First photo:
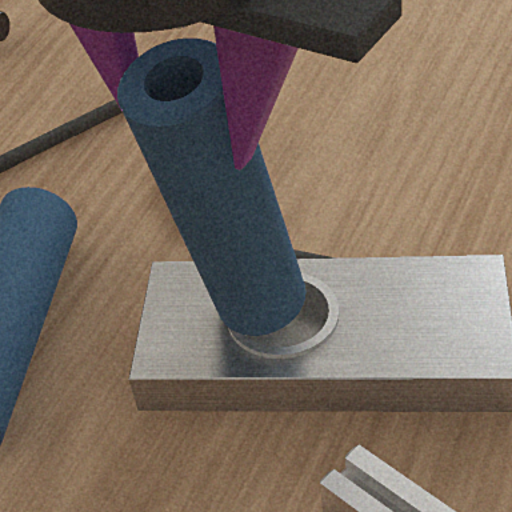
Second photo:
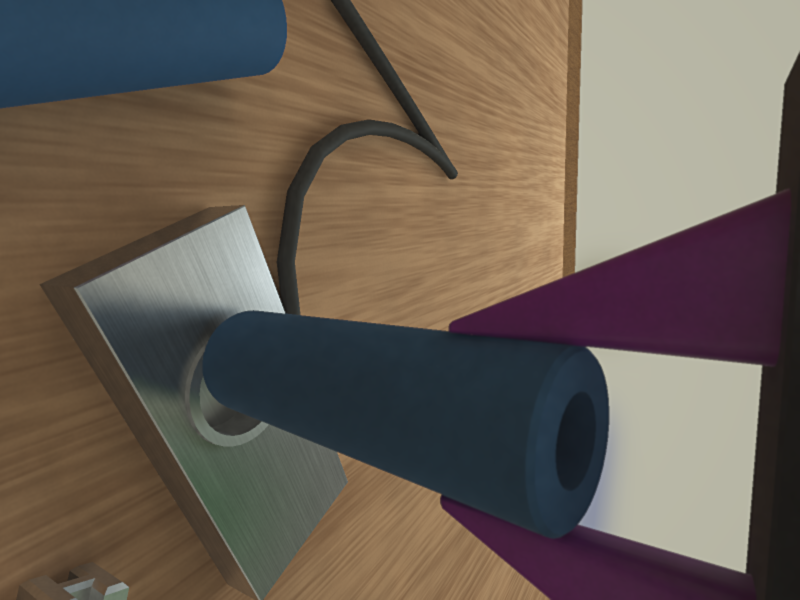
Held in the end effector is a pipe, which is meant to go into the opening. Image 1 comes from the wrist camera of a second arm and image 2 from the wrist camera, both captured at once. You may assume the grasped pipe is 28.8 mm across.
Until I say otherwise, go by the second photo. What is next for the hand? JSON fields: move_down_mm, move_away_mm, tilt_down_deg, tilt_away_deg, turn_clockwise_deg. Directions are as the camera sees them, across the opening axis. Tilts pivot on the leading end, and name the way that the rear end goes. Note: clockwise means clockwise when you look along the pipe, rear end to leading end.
{"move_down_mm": 7.3, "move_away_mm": 2.3, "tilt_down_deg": -2, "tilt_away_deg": 12, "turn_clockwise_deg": 0}
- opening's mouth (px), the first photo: [282, 311]
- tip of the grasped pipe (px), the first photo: [260, 296]
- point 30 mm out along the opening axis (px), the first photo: [274, 242]
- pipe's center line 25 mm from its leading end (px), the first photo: [242, 250]
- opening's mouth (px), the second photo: [243, 384]
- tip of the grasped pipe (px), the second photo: [251, 360]
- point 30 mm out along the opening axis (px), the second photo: [322, 402]
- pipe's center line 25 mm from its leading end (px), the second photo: [303, 372]
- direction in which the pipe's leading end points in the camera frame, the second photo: [-0.73, -0.04, 0.68]
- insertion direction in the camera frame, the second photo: [-0.85, -0.06, 0.52]
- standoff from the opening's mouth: 3.1 mm
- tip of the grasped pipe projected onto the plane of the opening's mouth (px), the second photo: [244, 358]
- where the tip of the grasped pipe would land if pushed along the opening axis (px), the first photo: [261, 303]

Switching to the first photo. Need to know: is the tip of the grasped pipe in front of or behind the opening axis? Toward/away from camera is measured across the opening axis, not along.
behind
